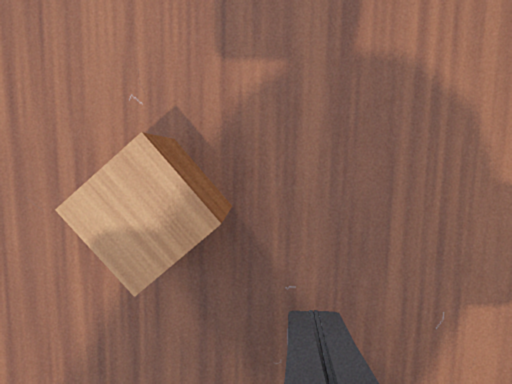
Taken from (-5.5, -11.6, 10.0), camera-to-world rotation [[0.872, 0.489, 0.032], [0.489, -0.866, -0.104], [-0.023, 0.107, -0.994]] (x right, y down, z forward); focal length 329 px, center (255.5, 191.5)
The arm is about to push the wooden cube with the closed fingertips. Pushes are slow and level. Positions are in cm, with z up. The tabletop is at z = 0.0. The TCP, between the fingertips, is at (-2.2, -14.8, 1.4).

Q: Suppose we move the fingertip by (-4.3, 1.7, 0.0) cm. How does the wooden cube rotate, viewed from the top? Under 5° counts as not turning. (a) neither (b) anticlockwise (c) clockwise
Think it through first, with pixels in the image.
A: The push goes from (312, 316) to (203, 185).
In the image, it goes mostly up.
The center of mass is at (156, 207).
The push's line passes right of the center of mass.
Pushing up, right of the center of mass, turns it counterclockwise.
Answer: b
